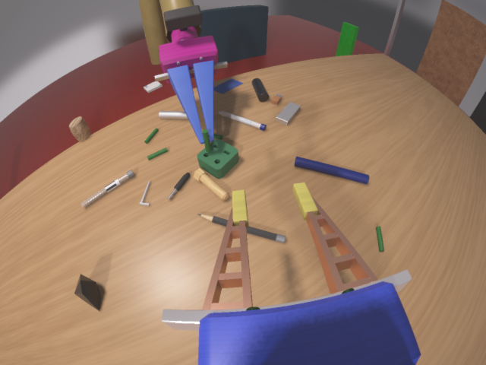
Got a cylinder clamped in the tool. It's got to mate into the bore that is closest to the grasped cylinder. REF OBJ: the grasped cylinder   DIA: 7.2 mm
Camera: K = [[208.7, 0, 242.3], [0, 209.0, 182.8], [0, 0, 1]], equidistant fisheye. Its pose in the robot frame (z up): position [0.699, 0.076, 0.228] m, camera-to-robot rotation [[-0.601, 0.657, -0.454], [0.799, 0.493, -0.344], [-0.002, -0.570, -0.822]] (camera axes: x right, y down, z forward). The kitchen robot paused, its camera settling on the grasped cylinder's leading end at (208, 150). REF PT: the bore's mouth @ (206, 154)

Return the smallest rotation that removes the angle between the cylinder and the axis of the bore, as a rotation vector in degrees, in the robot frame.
[0, 0, 0]
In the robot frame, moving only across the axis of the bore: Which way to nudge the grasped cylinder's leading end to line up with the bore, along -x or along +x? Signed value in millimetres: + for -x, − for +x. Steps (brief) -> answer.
Move right ≈ -4.0 mm, along [-0.78, 0.63, 0.00]
Move to the far side ≈ -2.3 mm, along [-0.63, -0.78, 0.00]
x: -4.0 × -0.78 + -2.3 × -0.63 = 4.6 mm
Final answer: -4.6
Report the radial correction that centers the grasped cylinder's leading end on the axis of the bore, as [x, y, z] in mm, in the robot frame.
[4.6, -0.7, 0.0]
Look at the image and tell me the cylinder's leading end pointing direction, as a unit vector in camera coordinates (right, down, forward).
[0.00, 0.57, 0.82]
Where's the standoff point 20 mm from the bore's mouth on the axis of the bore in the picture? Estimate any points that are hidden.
(204, 144)
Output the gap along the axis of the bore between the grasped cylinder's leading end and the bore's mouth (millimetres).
6.1 mm
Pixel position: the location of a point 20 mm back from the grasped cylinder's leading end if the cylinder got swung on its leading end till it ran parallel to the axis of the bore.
(206, 139)
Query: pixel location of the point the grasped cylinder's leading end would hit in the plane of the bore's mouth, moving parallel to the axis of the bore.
(208, 153)
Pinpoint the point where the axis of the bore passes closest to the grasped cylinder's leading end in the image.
(205, 151)
